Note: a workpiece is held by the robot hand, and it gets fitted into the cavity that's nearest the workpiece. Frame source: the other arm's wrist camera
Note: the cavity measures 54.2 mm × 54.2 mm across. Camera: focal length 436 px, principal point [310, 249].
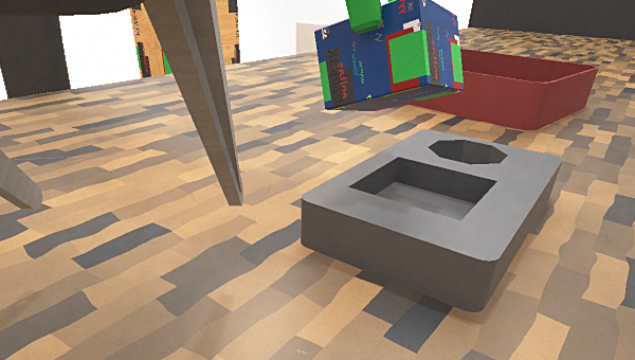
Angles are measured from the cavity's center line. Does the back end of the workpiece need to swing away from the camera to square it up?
No

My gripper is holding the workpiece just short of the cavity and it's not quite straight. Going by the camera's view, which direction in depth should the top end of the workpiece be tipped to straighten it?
Toward the camera

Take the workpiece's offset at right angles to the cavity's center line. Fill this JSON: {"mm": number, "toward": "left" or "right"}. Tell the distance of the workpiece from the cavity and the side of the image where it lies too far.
{"mm": 19.1, "toward": "left"}

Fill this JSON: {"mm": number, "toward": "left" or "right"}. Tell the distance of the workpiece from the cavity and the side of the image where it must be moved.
{"mm": 19.1, "toward": "right"}

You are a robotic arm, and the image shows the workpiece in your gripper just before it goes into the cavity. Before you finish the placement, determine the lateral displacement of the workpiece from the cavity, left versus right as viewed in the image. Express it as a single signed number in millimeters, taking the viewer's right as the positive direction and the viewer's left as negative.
-19.1 mm

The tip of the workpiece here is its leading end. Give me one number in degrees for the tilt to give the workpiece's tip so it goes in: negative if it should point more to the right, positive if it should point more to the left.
+15°

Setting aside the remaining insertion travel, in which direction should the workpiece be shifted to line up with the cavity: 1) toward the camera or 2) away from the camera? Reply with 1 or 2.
1

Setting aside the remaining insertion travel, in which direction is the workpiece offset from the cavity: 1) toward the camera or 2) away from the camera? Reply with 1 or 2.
2
